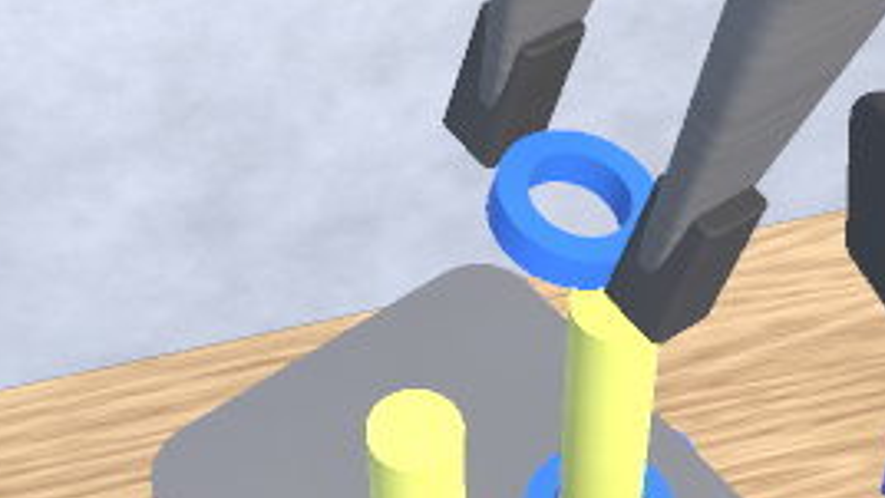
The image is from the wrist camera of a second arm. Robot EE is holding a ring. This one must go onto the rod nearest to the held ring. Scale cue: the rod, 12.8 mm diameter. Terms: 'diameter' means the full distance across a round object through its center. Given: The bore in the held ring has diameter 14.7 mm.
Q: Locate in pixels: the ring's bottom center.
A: x=567, y=222
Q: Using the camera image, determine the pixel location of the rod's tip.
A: x=615, y=303
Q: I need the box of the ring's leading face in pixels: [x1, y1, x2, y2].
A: [485, 158, 649, 290]
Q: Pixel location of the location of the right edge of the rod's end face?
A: x=662, y=307
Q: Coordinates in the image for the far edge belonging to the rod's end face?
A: x=617, y=267
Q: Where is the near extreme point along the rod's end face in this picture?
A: x=613, y=341
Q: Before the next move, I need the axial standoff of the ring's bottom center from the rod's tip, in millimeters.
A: 7 mm
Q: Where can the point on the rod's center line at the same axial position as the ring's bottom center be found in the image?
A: x=618, y=269
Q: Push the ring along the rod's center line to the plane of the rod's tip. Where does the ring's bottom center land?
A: x=566, y=257
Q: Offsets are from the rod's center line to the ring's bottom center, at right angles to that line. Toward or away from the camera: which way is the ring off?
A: Away from the camera
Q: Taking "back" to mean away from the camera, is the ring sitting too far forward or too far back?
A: too far back
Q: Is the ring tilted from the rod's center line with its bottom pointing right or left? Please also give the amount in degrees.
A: left, 14°
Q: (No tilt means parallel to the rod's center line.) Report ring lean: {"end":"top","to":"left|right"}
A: {"end":"top","to":"right"}
